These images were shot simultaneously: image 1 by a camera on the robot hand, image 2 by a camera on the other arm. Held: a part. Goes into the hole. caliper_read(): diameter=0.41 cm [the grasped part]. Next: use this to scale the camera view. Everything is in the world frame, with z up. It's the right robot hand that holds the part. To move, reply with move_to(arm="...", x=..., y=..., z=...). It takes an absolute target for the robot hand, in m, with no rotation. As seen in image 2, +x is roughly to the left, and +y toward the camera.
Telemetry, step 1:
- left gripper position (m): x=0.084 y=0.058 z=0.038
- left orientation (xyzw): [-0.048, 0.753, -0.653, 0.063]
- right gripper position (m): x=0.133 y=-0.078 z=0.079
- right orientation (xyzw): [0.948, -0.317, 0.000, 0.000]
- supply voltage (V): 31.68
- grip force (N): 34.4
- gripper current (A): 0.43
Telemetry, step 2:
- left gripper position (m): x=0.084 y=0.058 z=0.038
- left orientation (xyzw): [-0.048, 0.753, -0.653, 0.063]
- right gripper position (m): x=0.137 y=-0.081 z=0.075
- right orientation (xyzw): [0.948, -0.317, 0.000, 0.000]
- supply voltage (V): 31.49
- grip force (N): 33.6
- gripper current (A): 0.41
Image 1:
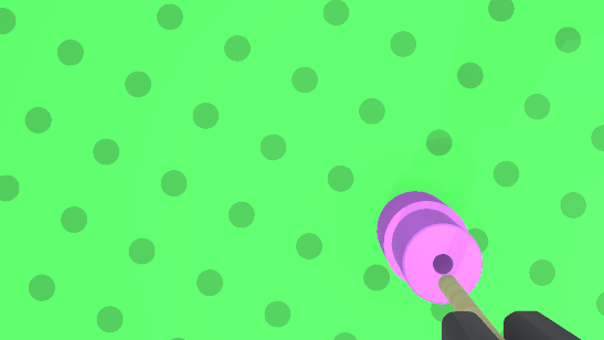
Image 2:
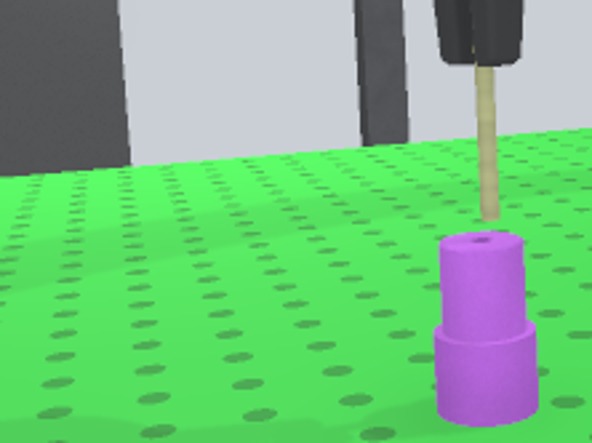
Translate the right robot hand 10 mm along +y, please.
move_to(arm="right", x=0.137, y=-0.071, z=0.075)
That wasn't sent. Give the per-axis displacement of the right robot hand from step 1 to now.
x=0.004 y=-0.003 z=-0.004
